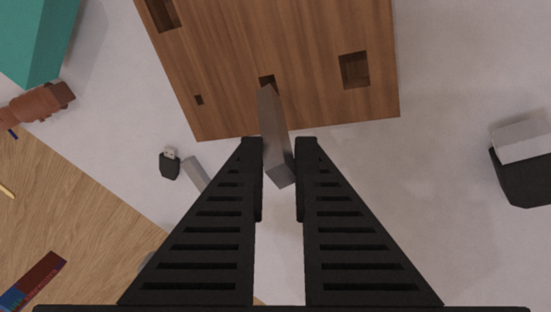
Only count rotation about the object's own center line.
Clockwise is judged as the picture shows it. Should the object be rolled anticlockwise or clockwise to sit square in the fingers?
Clockwise
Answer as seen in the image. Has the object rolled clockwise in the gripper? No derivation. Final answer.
No
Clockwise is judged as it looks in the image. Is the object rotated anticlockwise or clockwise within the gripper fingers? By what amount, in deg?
29° anticlockwise
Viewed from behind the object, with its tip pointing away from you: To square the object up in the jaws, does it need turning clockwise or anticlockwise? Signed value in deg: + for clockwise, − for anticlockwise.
29
